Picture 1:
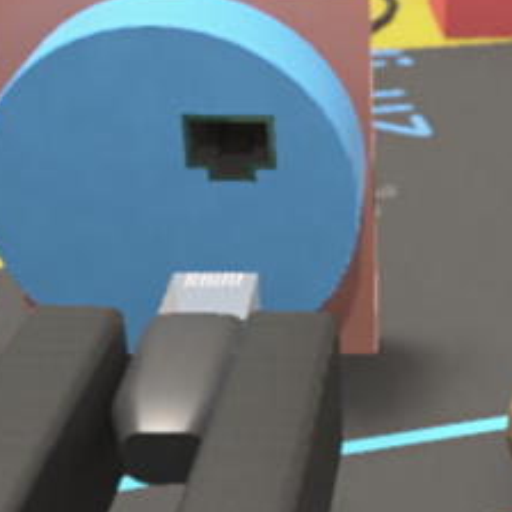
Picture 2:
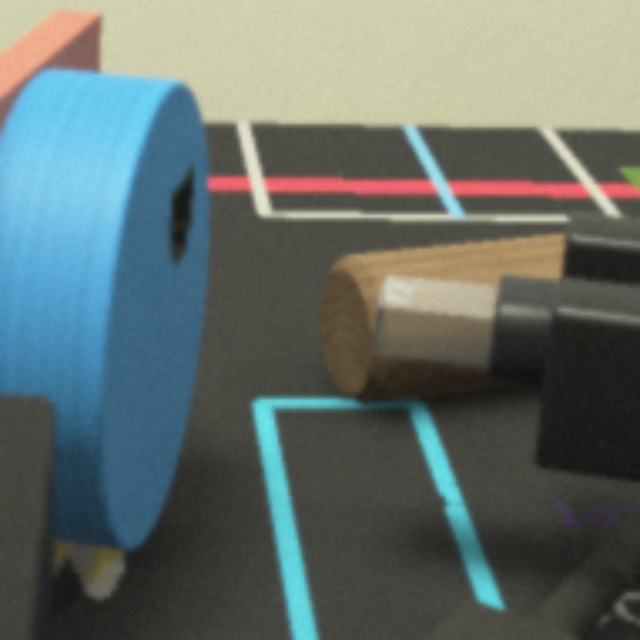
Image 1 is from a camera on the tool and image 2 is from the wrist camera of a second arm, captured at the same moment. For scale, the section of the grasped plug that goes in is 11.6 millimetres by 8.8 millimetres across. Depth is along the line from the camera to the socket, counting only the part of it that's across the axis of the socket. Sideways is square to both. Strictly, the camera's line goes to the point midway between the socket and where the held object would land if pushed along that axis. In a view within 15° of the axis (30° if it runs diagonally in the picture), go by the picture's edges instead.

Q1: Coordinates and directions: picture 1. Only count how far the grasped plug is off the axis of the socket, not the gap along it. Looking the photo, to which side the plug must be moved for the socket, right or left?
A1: Left
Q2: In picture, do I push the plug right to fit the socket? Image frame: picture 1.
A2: No
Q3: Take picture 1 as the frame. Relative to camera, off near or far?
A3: Far
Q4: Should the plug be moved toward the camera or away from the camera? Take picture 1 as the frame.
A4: toward the camera
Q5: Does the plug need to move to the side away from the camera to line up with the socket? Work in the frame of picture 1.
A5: No
